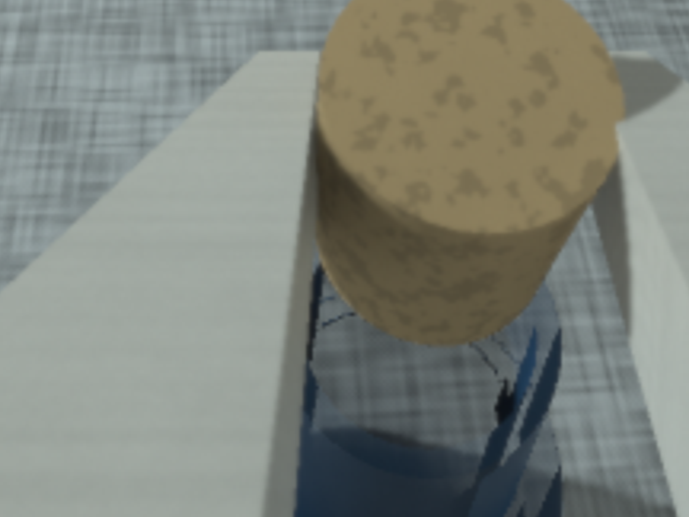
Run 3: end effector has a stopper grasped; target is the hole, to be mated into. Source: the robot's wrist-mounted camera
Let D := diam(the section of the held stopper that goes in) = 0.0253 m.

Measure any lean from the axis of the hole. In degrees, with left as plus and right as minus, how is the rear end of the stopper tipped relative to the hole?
-2°
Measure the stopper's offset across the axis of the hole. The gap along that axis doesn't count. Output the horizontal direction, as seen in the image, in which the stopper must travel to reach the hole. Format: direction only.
right
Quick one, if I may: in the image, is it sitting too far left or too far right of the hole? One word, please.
left
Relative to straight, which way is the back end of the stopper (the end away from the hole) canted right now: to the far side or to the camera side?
Camera side
